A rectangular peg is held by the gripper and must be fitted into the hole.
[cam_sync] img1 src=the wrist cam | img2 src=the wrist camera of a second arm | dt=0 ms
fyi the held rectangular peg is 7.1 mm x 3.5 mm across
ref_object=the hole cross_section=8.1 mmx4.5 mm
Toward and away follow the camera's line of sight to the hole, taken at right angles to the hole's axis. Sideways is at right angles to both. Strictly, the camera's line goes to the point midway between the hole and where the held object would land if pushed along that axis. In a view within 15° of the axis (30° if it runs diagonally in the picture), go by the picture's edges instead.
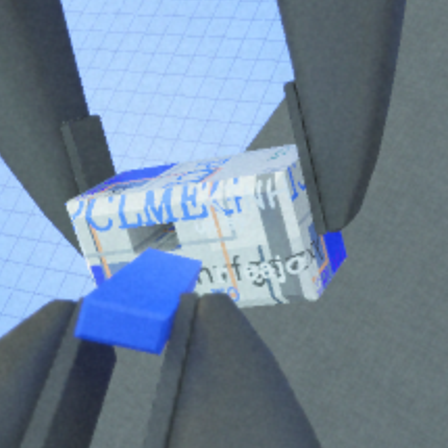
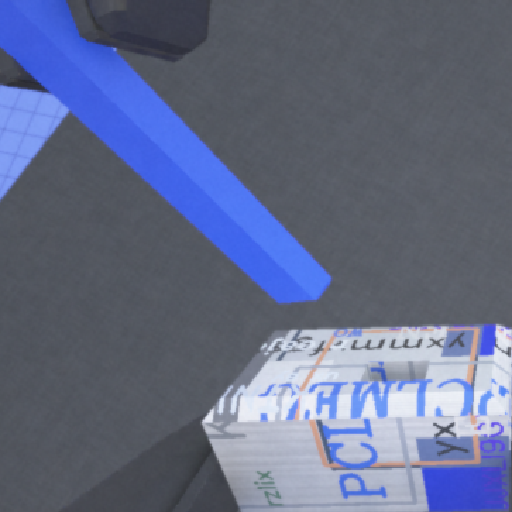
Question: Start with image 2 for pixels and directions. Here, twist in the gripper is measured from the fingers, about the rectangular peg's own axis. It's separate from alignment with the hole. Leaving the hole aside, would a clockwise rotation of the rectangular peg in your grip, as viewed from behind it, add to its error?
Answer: Yes
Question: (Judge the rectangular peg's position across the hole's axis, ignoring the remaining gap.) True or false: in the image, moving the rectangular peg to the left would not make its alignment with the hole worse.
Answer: False
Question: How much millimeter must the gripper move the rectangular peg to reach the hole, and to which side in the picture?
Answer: 8.1 mm to the right
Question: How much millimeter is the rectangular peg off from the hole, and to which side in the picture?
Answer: 8.1 mm to the left
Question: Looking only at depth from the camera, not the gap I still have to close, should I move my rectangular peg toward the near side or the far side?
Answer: Toward the near side.
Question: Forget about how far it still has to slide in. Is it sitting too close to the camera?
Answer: No
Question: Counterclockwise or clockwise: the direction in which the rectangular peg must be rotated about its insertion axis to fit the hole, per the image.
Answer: counterclockwise
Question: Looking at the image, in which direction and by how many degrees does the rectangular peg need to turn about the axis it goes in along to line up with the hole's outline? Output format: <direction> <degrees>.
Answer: counterclockwise 27
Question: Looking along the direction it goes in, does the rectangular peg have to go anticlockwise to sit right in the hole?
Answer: Yes
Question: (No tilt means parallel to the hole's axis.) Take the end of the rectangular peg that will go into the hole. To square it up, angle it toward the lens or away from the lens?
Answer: Toward the lens
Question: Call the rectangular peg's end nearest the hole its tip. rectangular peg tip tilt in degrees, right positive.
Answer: 28
